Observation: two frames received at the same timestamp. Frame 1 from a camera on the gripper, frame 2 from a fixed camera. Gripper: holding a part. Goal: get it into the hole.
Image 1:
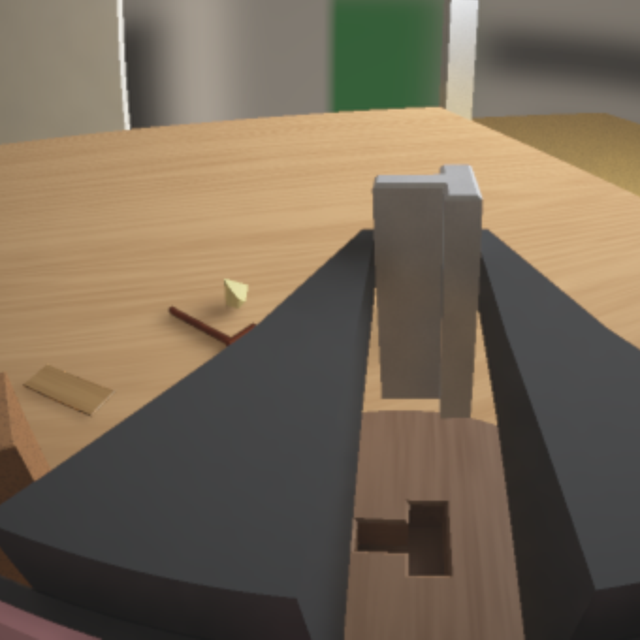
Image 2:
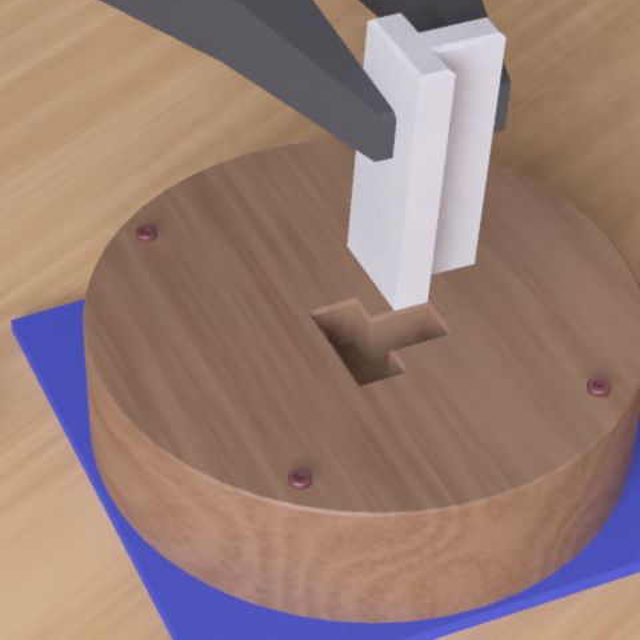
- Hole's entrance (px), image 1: (401, 536)
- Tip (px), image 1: (424, 392)
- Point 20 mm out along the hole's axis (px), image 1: (402, 496)
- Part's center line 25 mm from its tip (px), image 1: (425, 315)
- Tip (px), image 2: (418, 268)
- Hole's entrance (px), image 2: (387, 332)
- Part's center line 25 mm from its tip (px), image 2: (429, 176)
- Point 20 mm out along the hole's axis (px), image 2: (391, 267)
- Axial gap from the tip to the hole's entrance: 38.5 mm
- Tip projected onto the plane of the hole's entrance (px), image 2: (409, 397)
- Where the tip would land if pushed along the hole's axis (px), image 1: (418, 481)
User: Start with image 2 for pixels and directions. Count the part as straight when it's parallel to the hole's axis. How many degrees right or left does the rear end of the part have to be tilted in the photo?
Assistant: 2° left.
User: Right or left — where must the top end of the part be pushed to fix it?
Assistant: It must be pushed to the left.
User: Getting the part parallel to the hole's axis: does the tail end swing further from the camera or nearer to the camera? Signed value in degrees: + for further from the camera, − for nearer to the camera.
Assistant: -1
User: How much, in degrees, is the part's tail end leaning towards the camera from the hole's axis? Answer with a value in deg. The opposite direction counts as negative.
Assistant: -1
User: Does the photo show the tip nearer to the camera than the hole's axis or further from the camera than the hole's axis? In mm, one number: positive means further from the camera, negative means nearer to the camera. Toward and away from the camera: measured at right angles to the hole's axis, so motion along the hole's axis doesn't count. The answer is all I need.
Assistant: -21.2
